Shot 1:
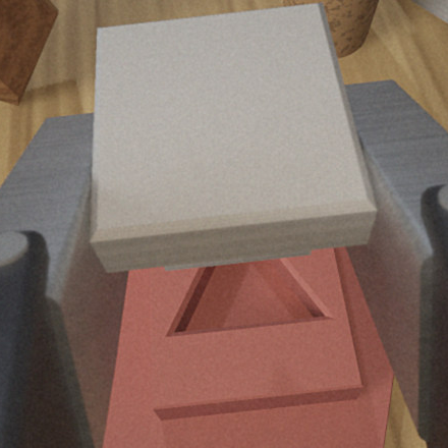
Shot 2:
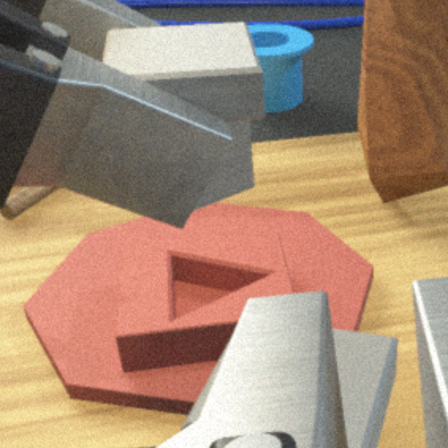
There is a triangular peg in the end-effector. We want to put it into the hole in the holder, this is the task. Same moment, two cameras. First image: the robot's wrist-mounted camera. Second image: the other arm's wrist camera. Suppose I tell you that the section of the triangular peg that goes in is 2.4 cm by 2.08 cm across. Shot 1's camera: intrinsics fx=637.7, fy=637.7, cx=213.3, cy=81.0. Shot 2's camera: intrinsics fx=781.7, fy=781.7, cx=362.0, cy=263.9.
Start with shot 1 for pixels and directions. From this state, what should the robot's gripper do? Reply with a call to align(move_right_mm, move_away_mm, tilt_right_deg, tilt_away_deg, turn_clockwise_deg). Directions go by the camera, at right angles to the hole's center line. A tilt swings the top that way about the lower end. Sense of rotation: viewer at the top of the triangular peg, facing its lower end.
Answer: align(0.9, -0.7, 0, 0, 0)
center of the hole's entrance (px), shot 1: [244, 279]
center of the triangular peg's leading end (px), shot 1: [233, 223]
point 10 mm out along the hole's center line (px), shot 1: [242, 260]
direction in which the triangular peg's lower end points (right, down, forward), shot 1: [0.07, 0.60, 0.80]
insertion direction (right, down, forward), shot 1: [0.07, 0.60, 0.80]
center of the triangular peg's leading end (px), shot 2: [197, 192]
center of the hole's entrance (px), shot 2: [205, 279]
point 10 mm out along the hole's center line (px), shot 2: [201, 247]
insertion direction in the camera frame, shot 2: [-0.01, 0.83, 0.56]
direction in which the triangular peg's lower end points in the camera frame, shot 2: [-0.01, 0.83, 0.56]
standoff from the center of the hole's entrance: 25.1 mm
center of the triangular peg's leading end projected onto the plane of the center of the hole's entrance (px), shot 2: [207, 277]
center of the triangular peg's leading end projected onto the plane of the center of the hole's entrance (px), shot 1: [239, 276]
